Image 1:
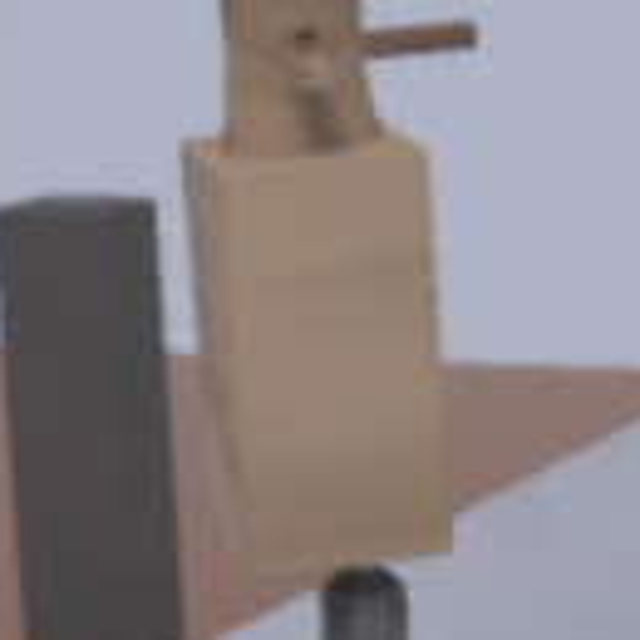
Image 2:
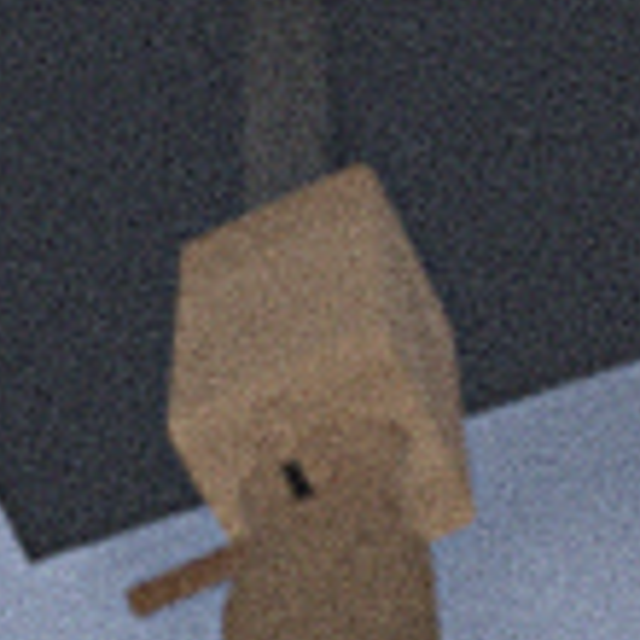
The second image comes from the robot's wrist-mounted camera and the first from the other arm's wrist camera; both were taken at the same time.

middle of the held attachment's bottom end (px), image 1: [332, 539]
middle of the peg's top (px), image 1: [360, 568]
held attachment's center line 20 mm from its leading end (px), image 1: [307, 222]
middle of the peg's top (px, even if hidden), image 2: [288, 278]
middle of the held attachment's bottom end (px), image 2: [317, 293]
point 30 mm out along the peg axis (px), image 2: [291, 543]
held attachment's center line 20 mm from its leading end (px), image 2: [322, 433]
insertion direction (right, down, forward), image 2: [-0.01, -0.60, 0.80]
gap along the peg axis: 1.8 mm
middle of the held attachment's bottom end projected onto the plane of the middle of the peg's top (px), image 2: [316, 279]
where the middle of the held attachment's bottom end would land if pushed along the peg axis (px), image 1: [333, 568]

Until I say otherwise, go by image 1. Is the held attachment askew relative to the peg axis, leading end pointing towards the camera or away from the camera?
away

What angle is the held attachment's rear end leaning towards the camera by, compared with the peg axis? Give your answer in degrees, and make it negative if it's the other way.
+5

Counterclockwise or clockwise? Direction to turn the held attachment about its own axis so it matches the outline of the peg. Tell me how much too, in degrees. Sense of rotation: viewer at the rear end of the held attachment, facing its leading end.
5° clockwise

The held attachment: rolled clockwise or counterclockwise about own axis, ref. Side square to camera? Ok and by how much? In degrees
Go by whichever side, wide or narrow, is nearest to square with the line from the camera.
13° counterclockwise
